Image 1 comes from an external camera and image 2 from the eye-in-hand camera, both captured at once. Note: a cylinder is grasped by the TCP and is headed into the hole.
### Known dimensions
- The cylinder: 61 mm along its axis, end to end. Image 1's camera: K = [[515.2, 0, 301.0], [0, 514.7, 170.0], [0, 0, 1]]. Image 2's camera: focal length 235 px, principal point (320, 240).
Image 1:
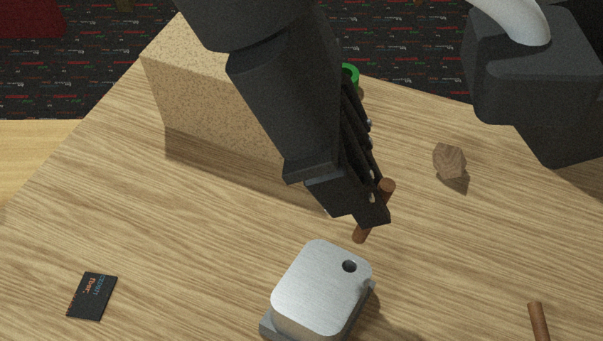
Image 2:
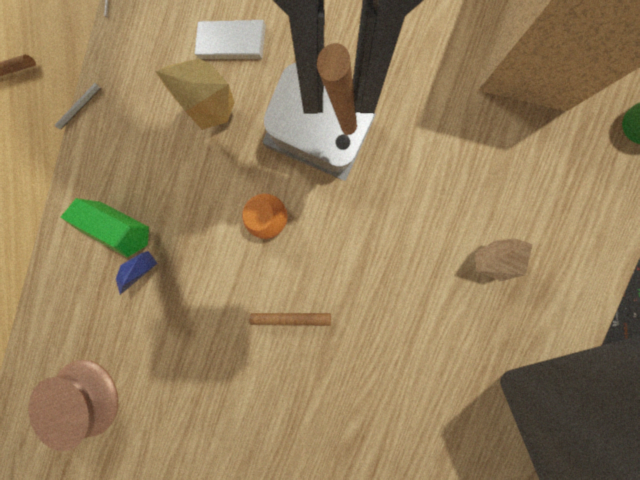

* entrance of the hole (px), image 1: (349, 266)
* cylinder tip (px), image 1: (358, 237)
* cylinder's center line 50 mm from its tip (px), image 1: (381, 195)
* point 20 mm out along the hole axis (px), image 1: (353, 247)
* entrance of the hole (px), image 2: (343, 142)
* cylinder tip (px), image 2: (349, 126)
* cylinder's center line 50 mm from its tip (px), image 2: (338, 81)
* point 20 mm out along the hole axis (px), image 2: (346, 130)
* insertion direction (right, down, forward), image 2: [0.00, -0.08, 1.00]
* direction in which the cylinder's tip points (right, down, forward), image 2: [0.19, -0.19, 0.96]
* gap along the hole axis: 30.0 mm
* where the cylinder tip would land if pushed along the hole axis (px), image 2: (343, 145)
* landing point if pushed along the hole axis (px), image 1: (352, 266)
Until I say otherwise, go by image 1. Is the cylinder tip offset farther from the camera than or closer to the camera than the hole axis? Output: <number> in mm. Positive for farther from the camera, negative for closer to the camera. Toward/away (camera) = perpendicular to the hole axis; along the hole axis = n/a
0.5
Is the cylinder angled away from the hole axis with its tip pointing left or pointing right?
left
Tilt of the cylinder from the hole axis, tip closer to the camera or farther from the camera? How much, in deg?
farther, 10°
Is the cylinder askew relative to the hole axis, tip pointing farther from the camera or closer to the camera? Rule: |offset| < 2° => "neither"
farther
